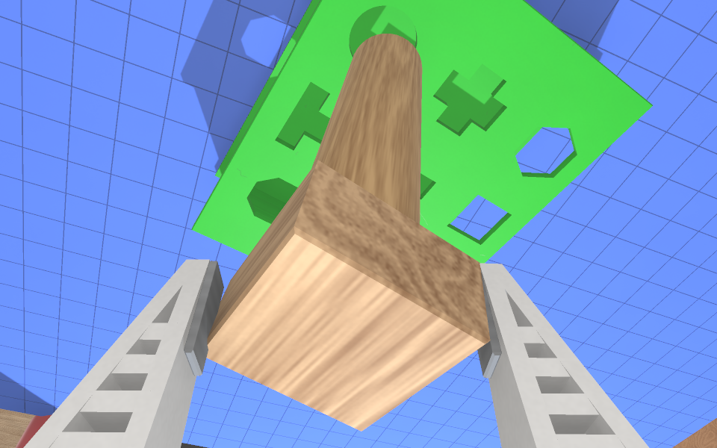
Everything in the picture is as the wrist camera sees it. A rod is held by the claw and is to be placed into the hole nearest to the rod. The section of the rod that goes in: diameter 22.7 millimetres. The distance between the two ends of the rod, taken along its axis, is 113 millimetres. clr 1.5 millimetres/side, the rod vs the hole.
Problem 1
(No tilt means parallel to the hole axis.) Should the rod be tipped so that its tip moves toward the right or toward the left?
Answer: Its tip should move toward the left.
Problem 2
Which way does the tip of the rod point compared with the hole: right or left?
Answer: Right
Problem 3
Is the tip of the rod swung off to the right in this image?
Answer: Yes.
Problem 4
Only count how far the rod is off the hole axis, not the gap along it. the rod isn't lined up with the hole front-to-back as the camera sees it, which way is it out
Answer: forward, toward the camera
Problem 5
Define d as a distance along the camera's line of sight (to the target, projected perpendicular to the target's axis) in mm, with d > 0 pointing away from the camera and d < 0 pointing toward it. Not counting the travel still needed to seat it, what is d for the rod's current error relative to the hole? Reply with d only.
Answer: -1.0
